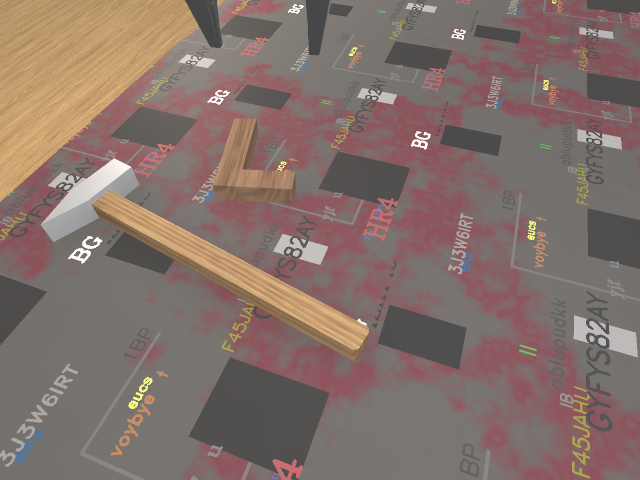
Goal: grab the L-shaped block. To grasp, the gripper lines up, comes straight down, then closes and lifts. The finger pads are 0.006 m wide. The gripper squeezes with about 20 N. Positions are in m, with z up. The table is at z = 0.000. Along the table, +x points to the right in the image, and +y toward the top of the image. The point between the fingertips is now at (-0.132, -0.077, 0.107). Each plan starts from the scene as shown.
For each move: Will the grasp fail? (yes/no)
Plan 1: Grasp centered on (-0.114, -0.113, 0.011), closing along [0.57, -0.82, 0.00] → yes
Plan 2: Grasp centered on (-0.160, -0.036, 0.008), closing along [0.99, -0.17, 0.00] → no
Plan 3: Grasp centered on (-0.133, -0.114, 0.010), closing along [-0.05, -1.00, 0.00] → no
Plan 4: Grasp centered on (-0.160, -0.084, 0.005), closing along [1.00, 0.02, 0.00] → no
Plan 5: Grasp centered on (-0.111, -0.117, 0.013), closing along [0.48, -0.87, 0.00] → yes
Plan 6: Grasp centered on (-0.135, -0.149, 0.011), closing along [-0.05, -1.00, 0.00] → yes
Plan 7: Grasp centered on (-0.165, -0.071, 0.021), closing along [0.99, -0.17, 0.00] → yes
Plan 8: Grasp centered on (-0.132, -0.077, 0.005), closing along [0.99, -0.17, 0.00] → yes
